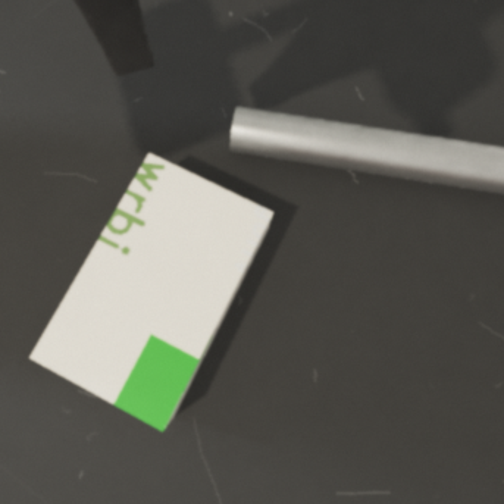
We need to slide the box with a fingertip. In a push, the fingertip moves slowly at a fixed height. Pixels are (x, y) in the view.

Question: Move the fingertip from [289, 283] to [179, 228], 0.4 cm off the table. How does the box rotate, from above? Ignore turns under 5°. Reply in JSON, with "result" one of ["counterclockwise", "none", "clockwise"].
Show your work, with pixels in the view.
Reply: In the view, it goes mostly left.
The center of mass is at [161, 286].
The push's line passes above the center of mass.
Pushing left, above the center of mass, turns it counterclockwise.
Answer: {"result": "counterclockwise"}
